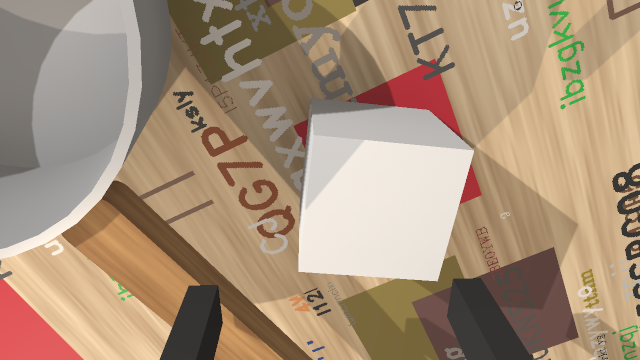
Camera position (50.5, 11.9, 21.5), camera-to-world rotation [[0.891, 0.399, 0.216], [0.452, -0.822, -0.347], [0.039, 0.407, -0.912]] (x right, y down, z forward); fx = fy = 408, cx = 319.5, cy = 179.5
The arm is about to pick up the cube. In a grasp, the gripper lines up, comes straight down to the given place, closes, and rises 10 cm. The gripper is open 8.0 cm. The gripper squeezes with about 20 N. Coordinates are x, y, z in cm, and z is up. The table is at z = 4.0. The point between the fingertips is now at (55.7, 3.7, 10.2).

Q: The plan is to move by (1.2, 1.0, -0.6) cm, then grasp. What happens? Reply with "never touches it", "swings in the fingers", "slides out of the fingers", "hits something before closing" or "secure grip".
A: never touches it

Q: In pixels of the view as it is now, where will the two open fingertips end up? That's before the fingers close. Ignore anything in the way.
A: (266, 280) and (486, 274)

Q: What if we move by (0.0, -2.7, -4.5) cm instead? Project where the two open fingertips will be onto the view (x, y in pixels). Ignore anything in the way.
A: (217, 278) and (386, 274)

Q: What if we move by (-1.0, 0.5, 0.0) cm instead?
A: (197, 280) and (432, 274)

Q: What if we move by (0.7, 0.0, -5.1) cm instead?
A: (255, 233) and (426, 229)

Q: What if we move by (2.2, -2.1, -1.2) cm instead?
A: (257, 337) and (453, 331)

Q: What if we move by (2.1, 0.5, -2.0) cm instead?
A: (285, 276) and (483, 271)

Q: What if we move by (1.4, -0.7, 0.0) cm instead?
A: (249, 327) and (468, 321)
